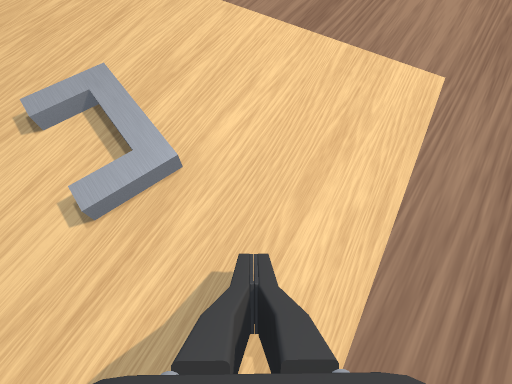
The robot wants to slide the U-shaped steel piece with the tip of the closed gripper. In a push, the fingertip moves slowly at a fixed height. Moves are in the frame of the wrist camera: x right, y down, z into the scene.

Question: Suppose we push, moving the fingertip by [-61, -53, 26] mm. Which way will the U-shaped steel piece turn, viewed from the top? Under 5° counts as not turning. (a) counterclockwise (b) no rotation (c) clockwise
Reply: b

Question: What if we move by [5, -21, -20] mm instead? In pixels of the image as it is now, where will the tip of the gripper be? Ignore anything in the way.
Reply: [267, 235]

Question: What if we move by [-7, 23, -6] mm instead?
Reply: [235, 336]

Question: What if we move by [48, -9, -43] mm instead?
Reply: [427, 292]

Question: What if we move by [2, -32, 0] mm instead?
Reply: [258, 200]

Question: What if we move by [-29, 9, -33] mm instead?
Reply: [160, 337]

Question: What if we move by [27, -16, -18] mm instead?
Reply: [326, 246]
